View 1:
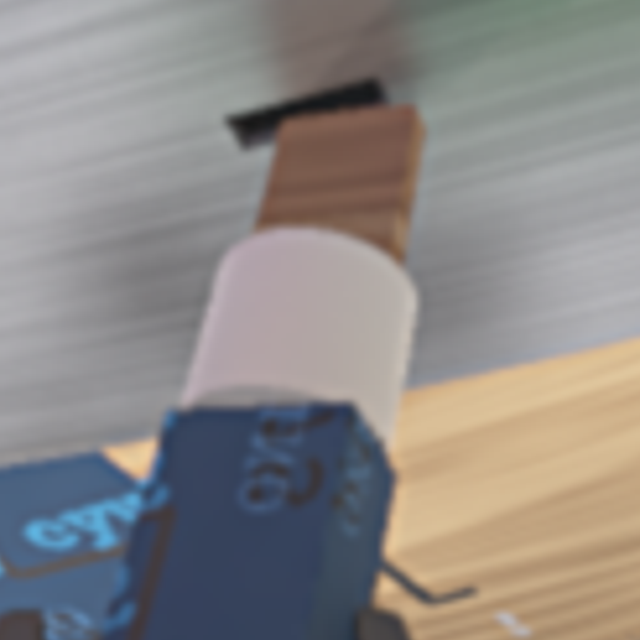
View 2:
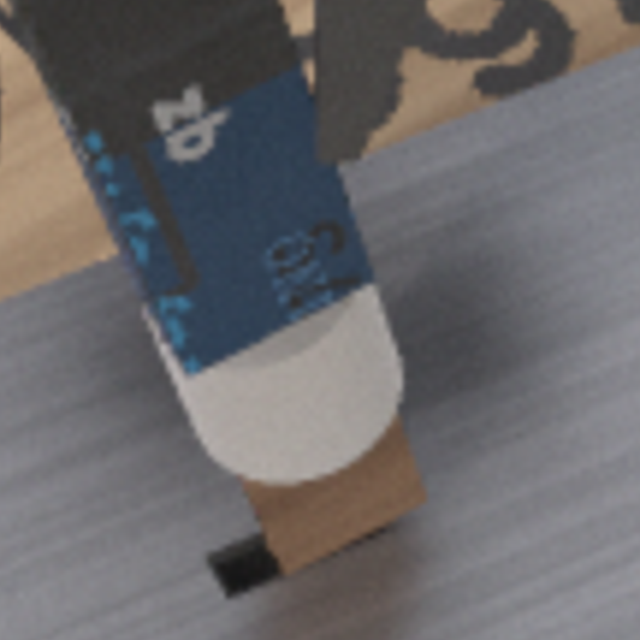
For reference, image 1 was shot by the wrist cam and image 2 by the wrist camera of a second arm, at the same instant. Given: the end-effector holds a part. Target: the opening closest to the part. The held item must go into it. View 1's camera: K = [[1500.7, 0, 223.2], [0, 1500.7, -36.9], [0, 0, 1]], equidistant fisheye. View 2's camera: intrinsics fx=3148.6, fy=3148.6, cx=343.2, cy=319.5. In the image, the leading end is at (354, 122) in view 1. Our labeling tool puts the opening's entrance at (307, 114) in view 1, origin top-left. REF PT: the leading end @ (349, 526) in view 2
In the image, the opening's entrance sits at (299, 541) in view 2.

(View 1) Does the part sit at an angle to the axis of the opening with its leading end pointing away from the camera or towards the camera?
Towards

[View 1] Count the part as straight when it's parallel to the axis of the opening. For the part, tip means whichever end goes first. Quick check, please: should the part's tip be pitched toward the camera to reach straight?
No

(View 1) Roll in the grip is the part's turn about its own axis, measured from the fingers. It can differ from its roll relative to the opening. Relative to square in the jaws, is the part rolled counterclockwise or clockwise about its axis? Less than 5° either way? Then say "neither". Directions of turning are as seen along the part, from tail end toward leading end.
Counterclockwise

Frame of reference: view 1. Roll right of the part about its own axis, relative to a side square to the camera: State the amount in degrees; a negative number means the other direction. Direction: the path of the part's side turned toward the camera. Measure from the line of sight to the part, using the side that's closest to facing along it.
-28

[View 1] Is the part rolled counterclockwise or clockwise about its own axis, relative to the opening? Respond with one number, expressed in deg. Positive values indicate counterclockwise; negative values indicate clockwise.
-1

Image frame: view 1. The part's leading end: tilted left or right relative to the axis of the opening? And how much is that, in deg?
Right, 9°

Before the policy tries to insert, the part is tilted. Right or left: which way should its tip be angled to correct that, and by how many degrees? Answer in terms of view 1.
Left, 9 degrees

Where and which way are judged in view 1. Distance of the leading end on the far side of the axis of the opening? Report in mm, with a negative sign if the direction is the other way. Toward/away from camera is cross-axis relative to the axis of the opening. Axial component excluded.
-0.2

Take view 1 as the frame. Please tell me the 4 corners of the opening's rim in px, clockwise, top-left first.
(233, 120), (371, 83), (383, 107), (246, 144)

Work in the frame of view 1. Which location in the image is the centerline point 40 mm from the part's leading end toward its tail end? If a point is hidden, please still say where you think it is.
(267, 510)

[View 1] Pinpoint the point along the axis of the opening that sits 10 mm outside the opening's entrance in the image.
(305, 195)

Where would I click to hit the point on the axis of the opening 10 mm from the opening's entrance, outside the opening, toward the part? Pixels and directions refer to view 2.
(291, 468)

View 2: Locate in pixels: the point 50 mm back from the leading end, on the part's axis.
(197, 140)

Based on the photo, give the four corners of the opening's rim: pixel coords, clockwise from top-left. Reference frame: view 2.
(215, 559), (364, 495), (382, 524), (232, 589)

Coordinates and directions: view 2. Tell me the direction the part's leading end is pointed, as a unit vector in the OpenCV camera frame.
[0.21, 0.58, 0.79]

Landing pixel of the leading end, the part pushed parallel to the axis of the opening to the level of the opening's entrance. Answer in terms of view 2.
(350, 534)

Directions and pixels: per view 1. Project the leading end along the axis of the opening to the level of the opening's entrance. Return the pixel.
(353, 113)
